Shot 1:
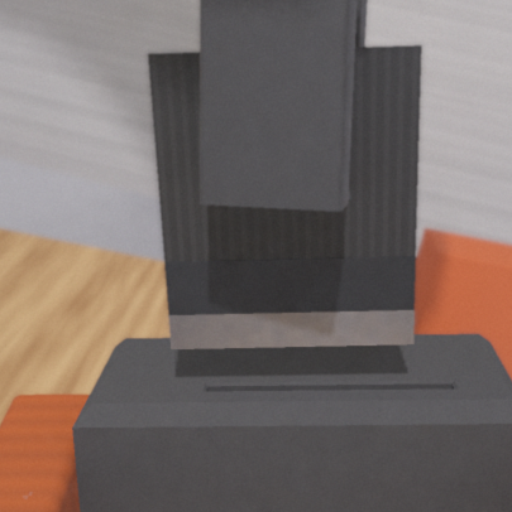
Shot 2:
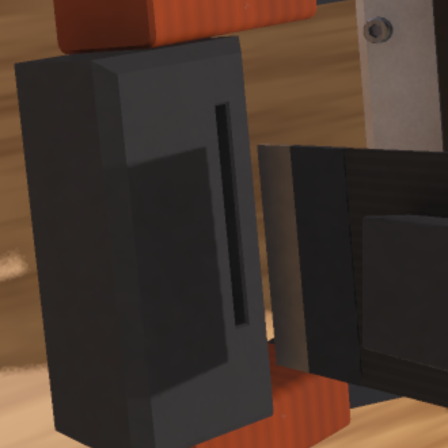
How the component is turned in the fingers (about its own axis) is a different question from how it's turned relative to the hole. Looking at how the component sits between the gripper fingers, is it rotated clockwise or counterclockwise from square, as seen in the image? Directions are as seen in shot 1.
Counterclockwise
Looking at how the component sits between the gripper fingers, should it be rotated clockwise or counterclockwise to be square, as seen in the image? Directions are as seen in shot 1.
Clockwise
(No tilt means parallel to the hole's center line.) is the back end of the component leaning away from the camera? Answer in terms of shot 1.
no
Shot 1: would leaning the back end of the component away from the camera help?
yes
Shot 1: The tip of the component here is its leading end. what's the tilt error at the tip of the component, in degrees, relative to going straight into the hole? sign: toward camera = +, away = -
-5°
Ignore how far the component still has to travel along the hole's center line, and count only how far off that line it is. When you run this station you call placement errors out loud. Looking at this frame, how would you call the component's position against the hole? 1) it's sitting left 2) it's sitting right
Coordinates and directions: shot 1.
1
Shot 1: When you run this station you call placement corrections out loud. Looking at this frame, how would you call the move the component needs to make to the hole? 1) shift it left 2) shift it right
2
